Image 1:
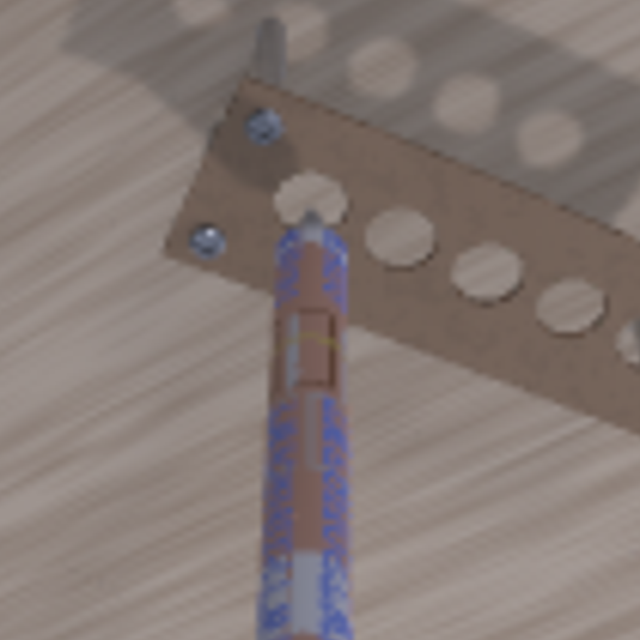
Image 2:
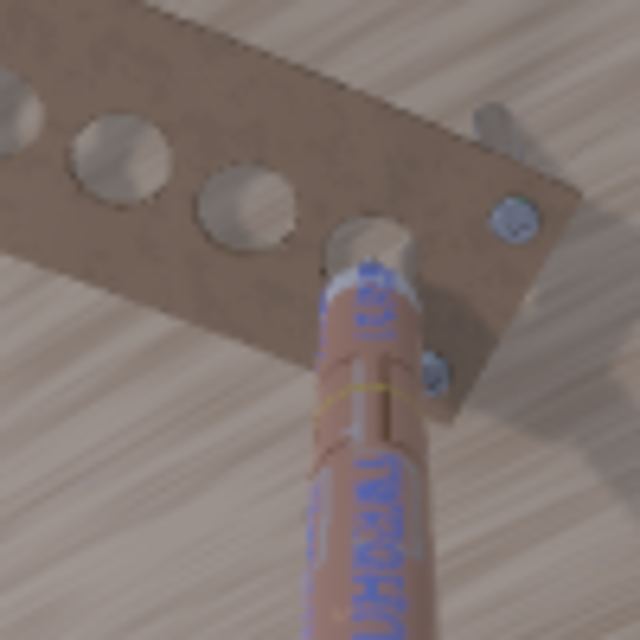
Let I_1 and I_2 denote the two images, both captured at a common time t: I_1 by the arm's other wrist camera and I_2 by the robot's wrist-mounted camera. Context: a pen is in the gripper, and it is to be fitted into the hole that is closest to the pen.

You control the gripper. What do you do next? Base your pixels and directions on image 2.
It's lined up and straight, so push it straight in.
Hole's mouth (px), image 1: (310, 205)
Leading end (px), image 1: (312, 208)
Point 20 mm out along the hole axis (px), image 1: (309, 278)
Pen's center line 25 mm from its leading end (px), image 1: (310, 302)
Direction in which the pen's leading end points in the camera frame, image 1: [-0.01, -0.69, 0.72]
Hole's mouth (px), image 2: (371, 262)
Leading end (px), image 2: (369, 260)
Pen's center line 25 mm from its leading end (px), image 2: (370, 360)
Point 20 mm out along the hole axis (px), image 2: (372, 341)
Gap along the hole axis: 0.2 mm
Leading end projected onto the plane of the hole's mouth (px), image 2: (369, 259)
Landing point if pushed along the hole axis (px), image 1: (312, 207)
